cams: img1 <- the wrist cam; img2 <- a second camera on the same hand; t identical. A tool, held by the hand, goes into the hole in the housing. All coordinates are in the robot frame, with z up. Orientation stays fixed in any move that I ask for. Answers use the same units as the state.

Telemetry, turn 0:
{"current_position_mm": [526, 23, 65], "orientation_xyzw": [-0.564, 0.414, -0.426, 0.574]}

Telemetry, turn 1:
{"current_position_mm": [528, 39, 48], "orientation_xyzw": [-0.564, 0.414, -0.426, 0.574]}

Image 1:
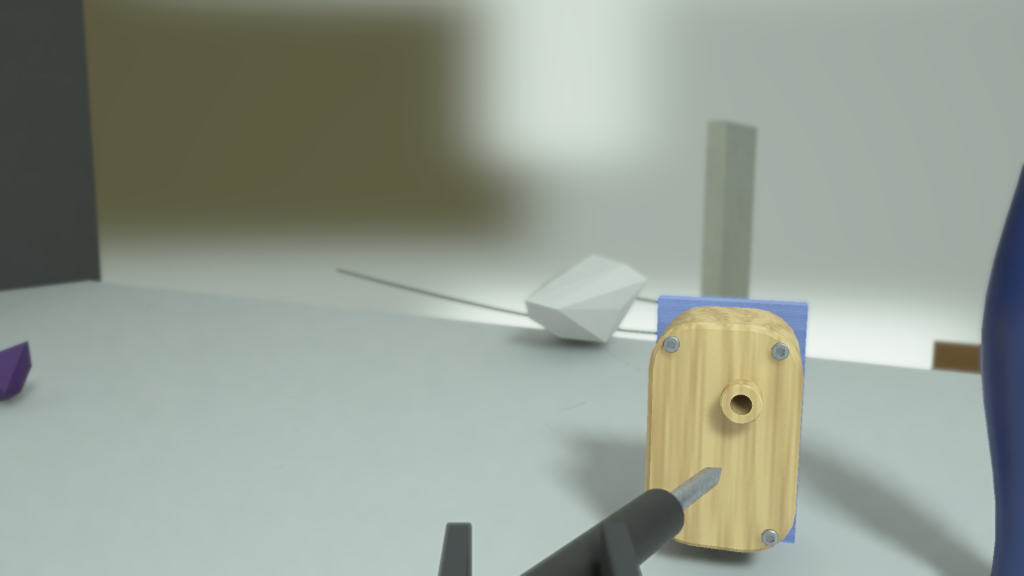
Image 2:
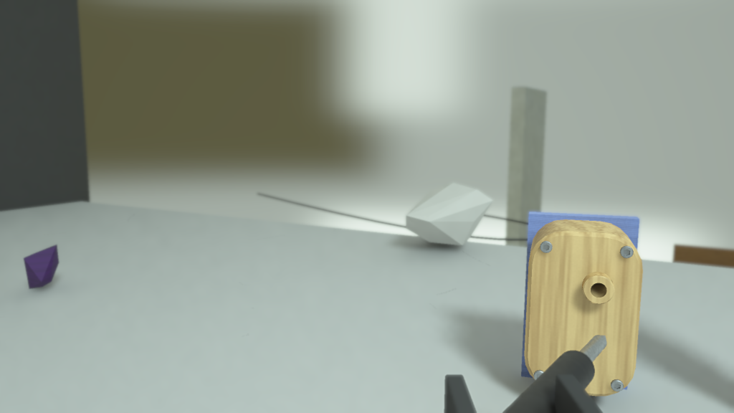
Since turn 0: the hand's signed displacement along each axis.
[2, 16, -17]
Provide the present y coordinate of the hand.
39
